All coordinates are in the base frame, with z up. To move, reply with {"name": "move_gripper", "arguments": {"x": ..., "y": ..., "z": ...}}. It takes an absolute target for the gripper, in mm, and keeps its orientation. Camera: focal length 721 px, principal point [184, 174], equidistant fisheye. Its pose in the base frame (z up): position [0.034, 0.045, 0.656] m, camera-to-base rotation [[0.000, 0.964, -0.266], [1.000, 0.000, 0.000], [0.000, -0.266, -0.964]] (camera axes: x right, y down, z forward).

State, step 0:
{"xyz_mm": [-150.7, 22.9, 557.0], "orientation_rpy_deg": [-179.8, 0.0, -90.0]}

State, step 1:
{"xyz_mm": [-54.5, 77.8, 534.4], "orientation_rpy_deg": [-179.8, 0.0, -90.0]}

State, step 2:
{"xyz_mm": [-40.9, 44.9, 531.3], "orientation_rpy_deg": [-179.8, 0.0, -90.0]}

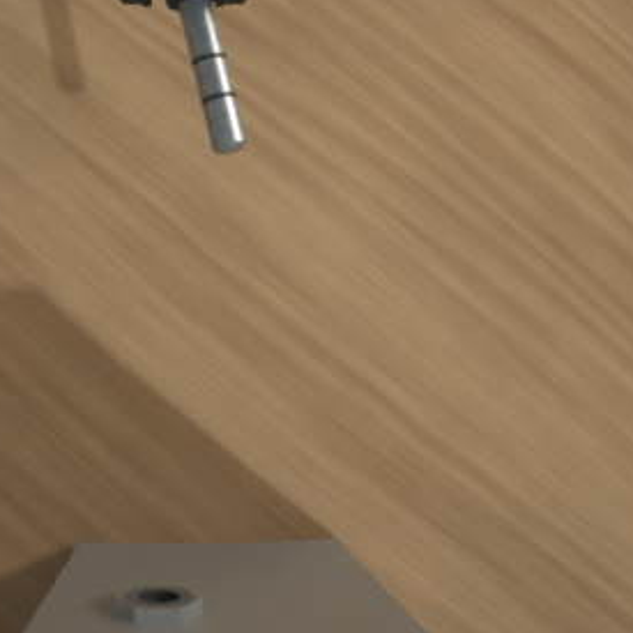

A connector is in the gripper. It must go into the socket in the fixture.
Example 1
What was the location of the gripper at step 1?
[-54.5, 77.8, 534.4]

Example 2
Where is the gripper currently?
[-40.9, 44.9, 531.3]
